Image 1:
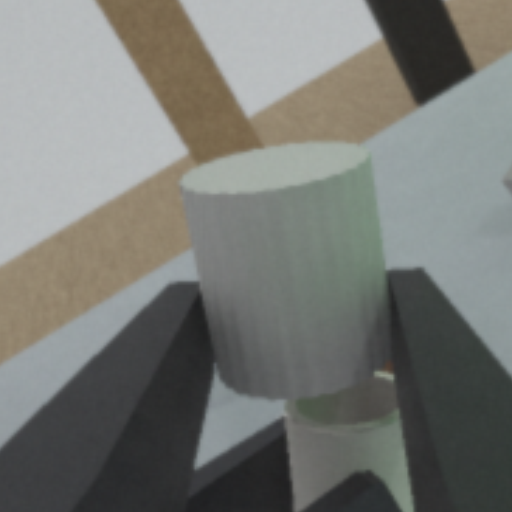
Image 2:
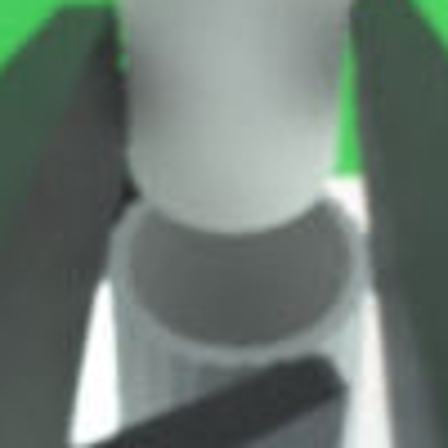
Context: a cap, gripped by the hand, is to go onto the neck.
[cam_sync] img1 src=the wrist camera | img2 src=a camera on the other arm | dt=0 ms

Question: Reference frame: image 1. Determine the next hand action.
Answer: Swing the cap's rear end 3° to the right, pivoting on its leading end. Shift the cap 0.51 cm to the right and 0.14 cm away from the viewer. Then push it straight on.
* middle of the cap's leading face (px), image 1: (307,356)
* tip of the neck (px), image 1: (350,398)
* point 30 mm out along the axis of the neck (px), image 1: (330,180)
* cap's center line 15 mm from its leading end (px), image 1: (288,247)
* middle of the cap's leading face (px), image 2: (239,256)
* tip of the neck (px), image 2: (232,154)
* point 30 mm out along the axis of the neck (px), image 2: (226,360)
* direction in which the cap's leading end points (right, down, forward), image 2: [0.04, -0.82, -0.56]
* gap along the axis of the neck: 0.74 cm
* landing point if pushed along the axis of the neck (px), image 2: (241,200)
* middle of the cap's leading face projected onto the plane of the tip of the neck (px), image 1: (312,406)
